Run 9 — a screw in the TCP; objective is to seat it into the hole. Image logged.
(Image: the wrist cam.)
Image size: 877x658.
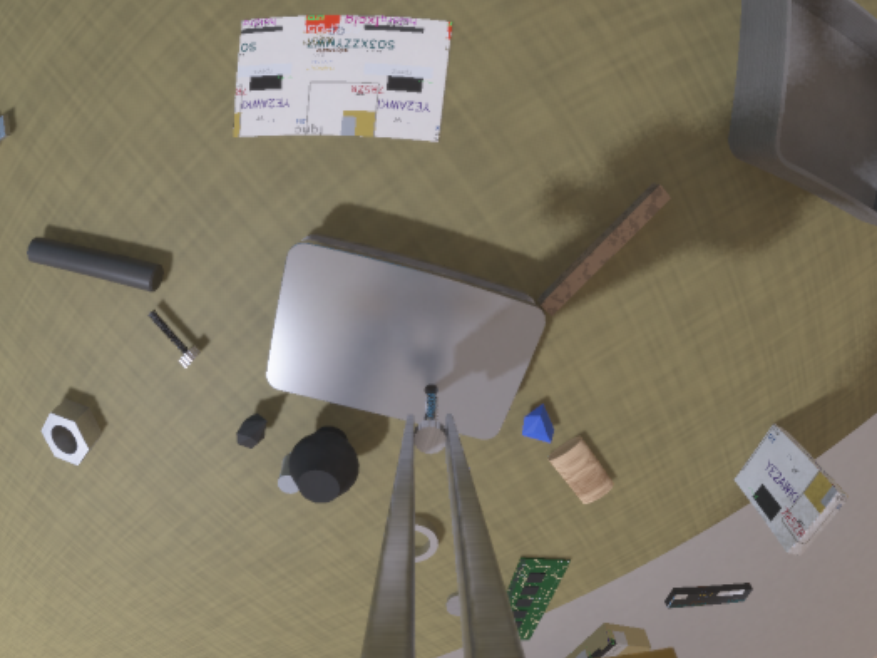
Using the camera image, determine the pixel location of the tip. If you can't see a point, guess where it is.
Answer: x=431, y=398
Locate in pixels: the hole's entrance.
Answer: x=431, y=390
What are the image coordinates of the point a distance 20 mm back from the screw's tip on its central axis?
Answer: x=430, y=422
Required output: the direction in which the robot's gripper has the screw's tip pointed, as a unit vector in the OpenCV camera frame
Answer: [0.04, -0.55, 0.83]
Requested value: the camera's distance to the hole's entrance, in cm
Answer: 20.2 cm
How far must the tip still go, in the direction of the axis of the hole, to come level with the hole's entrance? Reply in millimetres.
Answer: 5.5 mm
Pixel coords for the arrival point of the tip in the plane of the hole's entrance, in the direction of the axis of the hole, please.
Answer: x=431, y=392
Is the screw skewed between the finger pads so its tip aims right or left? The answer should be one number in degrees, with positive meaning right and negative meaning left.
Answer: +3
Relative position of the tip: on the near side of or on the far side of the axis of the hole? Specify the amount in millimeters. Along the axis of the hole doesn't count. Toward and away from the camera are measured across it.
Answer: 1.0 mm to the far side
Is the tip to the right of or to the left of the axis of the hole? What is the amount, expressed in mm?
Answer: 0.1 mm left
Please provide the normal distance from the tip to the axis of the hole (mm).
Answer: 1.0
